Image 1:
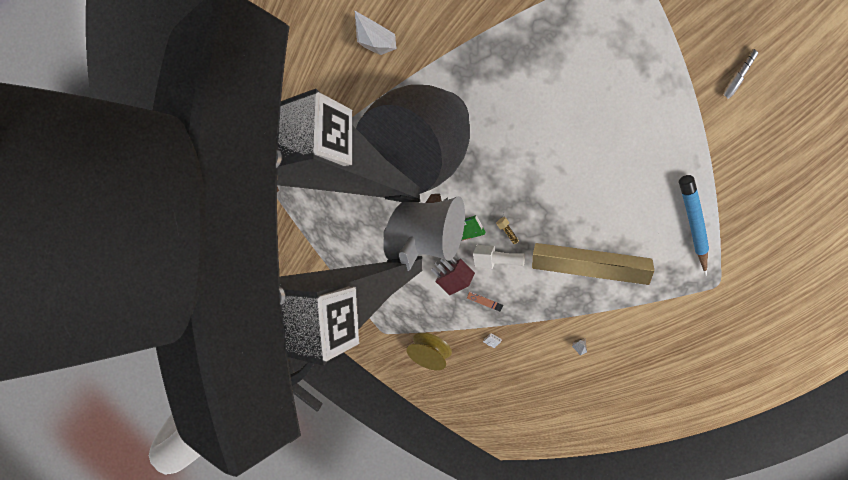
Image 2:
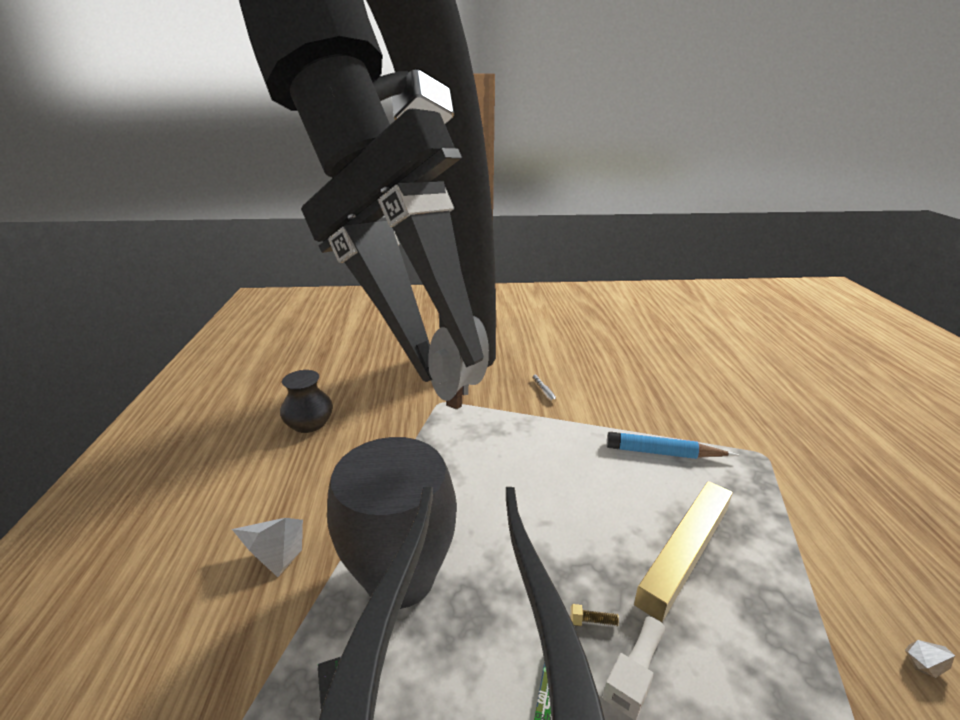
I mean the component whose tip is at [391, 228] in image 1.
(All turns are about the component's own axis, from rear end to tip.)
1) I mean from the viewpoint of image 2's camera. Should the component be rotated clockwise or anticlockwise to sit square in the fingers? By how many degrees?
Anticlockwise, 31°
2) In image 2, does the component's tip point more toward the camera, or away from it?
Toward
